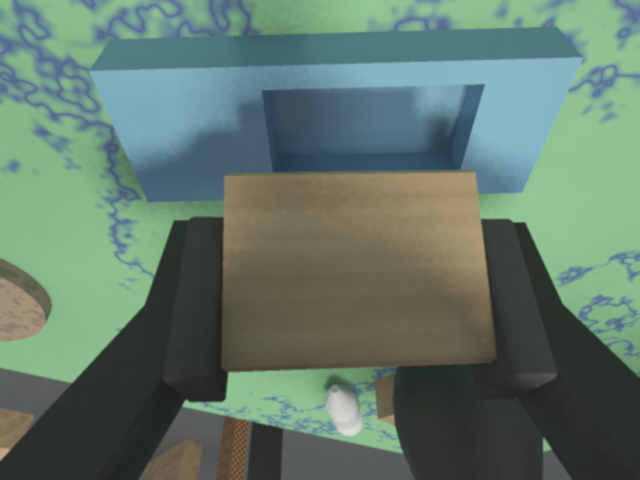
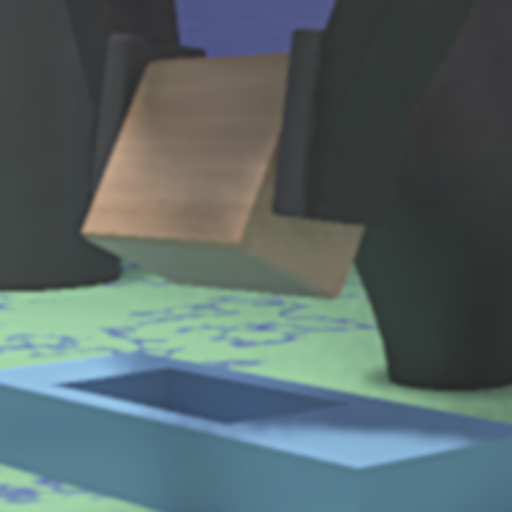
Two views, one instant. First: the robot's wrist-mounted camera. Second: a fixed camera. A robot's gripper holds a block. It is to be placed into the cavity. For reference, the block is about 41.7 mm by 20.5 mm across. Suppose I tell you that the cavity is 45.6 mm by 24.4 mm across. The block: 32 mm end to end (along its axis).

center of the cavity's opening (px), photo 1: [369, 136]
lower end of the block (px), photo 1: [345, 190]
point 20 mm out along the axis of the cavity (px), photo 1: [378, 198]
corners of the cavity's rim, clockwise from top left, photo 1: [261, 90], [485, 84], [458, 175], [273, 180]
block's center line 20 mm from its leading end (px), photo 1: [350, 296]
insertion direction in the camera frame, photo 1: [-0.01, -0.76, 0.65]
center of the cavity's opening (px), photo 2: [195, 393]
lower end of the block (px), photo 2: [204, 268]
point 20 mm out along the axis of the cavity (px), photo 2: [193, 267]
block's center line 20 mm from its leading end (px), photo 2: [248, 150]
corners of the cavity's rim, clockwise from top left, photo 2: [50, 384], [169, 367], [351, 403], [226, 425]
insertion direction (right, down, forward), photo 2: [0.02, 1.00, 0.06]
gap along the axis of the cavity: 20.7 mm
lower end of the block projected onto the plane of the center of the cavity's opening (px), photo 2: [206, 402]
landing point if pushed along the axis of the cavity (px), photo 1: [340, 126]

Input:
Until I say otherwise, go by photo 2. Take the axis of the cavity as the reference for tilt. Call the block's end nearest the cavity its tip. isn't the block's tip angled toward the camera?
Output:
yes

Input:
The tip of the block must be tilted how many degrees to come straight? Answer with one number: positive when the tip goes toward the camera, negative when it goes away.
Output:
-18.6°

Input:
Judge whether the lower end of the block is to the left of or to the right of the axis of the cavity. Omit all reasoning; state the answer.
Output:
right

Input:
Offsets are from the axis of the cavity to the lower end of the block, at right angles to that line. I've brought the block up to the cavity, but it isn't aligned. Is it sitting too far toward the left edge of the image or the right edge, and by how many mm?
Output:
The right edge, 1.6 mm

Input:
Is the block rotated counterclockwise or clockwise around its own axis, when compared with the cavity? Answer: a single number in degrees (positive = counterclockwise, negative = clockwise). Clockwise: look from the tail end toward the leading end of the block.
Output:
-3.1

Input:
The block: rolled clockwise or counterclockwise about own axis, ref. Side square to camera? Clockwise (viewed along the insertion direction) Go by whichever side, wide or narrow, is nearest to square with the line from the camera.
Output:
counterclockwise

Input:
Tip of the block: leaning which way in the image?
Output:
Left

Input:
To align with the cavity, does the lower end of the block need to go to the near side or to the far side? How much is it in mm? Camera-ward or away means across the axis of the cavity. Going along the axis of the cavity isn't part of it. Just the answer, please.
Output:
far side, 7.0 mm

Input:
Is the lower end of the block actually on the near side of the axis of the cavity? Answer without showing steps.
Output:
yes

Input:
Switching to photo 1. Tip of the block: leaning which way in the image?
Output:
Right

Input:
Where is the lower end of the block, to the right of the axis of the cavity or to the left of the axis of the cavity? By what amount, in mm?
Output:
left, 6.1 mm

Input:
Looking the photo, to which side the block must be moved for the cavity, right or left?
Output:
Right
